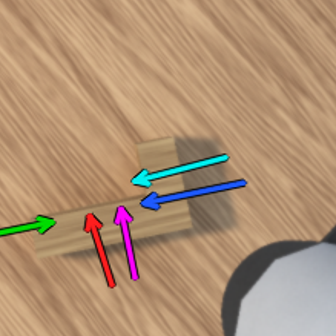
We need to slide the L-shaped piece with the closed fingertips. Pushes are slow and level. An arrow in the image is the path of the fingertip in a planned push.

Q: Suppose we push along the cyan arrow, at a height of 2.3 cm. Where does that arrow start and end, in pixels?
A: From (225, 157) to (135, 181)

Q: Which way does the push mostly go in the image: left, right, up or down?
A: left

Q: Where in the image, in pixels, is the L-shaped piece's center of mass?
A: (122, 208)

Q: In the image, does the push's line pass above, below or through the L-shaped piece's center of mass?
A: Above it

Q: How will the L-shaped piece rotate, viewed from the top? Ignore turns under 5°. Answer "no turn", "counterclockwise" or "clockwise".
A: counterclockwise
